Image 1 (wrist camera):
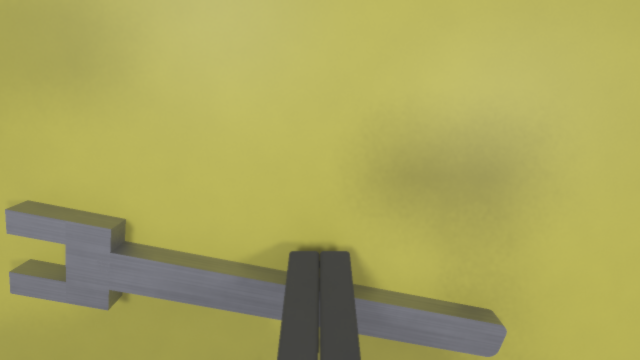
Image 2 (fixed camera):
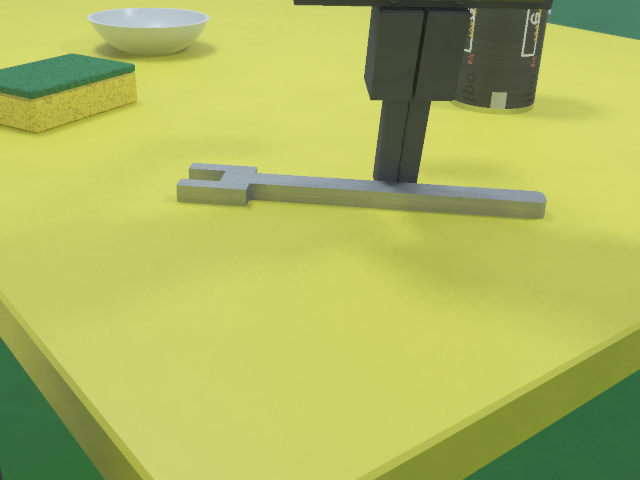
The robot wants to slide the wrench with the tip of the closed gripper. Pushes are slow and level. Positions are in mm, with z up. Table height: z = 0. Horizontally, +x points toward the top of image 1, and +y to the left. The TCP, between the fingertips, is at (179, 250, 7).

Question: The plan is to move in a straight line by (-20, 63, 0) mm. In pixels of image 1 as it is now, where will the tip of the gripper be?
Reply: (177, 302)

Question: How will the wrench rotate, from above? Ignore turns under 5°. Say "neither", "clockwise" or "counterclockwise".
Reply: neither
